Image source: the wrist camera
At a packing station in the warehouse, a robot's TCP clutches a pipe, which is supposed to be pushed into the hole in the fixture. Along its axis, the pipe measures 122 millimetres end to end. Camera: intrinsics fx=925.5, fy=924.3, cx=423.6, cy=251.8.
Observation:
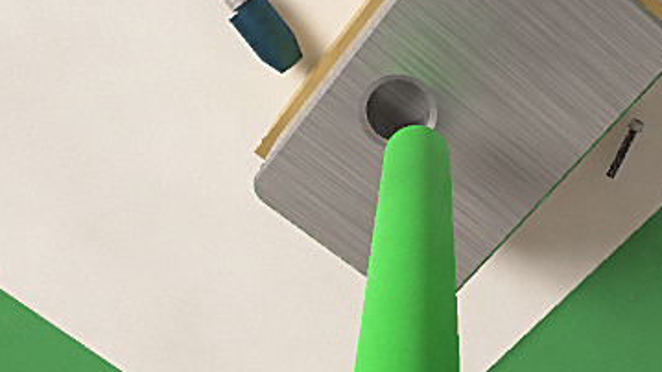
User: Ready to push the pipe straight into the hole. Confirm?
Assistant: No. Swing the pipe's tail end 2° left, pivoting on its tip. Move the pipe 7 mm left and 5 mm to the near side. Then push it straight in.

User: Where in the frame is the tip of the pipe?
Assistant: (417, 156)

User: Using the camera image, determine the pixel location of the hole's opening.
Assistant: (397, 113)

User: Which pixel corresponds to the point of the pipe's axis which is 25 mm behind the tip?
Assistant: (415, 197)

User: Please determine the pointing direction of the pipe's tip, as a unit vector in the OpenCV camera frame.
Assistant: [0.01, -0.43, 0.90]

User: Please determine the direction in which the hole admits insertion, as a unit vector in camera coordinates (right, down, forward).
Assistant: [0.04, -0.42, 0.91]

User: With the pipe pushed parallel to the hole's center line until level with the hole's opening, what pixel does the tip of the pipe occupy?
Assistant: (420, 135)

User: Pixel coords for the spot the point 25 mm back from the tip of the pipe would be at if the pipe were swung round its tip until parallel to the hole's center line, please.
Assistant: (411, 195)
